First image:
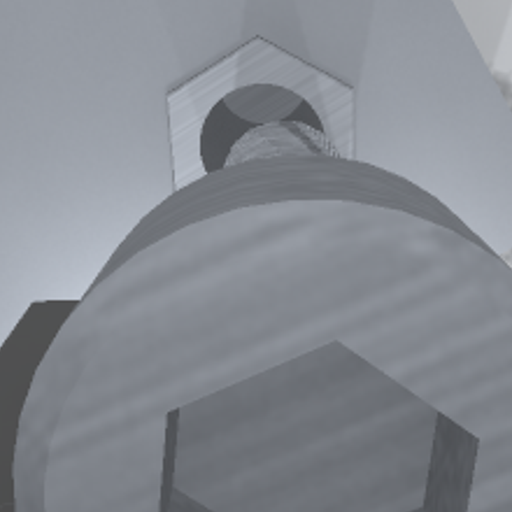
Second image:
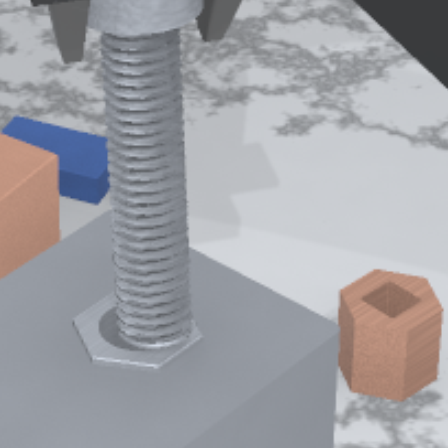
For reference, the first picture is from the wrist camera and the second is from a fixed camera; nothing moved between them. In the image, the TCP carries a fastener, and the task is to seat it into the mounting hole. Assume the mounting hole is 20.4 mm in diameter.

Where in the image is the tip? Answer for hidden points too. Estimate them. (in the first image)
(283, 180)
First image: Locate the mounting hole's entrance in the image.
(263, 146)
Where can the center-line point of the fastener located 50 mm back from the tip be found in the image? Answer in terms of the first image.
(290, 247)
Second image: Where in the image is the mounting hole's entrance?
(137, 326)
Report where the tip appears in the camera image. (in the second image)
(155, 330)
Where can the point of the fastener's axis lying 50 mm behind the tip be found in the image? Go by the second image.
(146, 158)
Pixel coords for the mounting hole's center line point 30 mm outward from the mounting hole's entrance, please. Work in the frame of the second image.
(136, 232)
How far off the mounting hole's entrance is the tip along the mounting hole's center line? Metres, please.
0.002 m
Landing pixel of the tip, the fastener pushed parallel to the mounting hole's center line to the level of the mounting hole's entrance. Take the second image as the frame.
(155, 335)
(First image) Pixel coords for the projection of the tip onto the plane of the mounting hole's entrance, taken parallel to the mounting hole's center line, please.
(283, 177)
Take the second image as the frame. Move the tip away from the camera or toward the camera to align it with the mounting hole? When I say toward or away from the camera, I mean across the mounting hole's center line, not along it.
away
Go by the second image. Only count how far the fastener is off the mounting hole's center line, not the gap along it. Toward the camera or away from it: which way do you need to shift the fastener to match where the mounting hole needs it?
Away
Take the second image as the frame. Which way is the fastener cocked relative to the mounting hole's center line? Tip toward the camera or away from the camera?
toward
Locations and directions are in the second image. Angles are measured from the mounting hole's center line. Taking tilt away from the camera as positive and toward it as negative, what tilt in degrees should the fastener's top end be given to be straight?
-7°
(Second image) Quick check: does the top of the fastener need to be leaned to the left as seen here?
No.
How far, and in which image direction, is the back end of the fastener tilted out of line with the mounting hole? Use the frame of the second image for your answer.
2° to the left
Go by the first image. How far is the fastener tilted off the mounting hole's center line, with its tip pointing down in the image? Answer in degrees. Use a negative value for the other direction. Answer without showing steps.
7
